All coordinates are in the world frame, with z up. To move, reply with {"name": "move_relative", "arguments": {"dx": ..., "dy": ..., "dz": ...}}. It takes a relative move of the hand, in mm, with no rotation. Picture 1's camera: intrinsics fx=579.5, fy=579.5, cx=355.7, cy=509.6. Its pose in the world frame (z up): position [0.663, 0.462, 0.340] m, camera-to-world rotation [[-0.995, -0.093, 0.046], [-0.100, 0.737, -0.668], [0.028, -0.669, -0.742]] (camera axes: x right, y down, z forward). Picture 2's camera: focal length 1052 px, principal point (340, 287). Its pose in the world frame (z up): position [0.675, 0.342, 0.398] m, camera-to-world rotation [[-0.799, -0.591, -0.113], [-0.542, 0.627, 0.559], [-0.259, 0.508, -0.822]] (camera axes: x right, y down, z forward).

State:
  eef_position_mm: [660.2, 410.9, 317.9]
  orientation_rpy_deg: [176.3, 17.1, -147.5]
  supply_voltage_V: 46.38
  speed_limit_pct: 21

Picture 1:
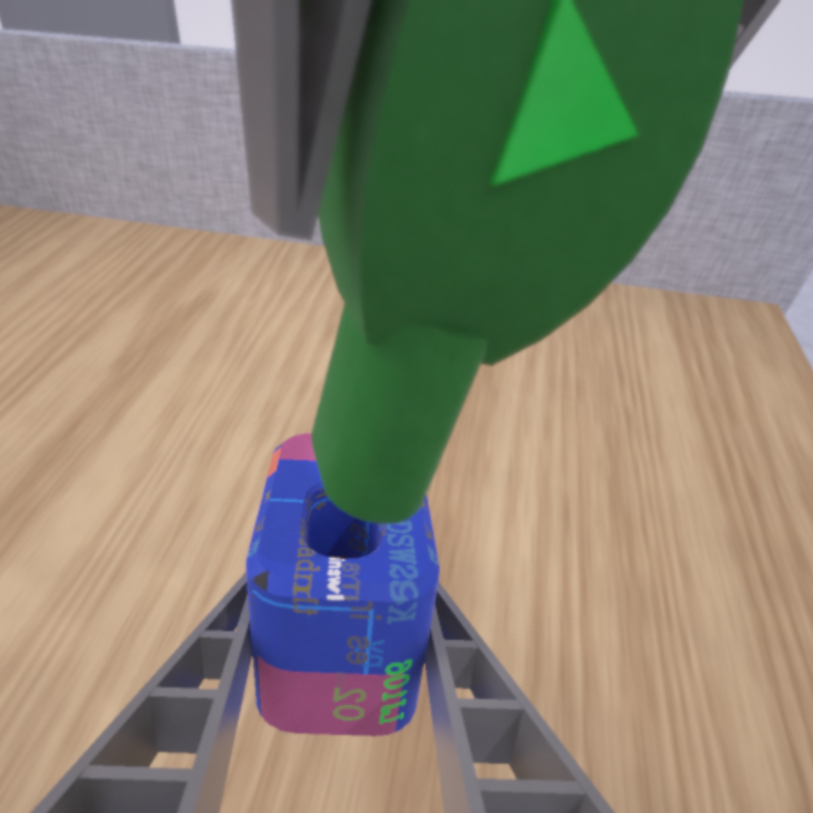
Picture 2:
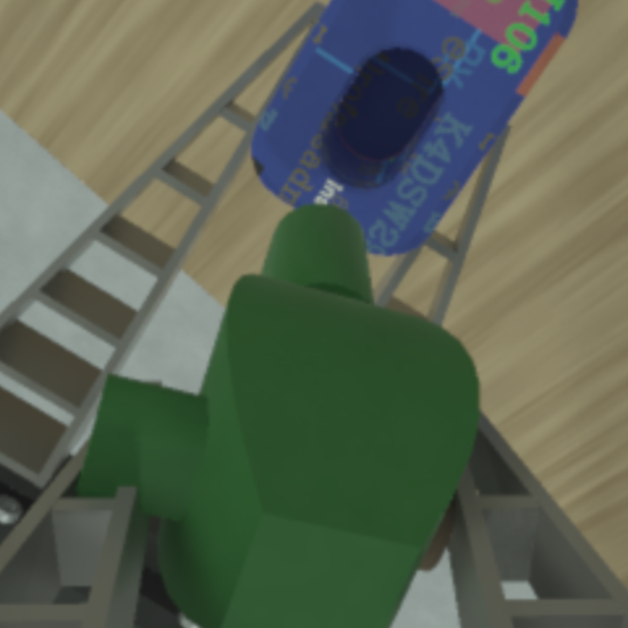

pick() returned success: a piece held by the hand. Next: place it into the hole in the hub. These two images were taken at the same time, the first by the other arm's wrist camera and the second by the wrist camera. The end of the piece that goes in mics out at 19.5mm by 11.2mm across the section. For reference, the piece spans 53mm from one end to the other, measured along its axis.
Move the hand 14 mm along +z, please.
{"name": "move_relative", "arguments": {"dx": 0.0, "dy": 0.0, "dz": 14.0}}
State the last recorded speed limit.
21%
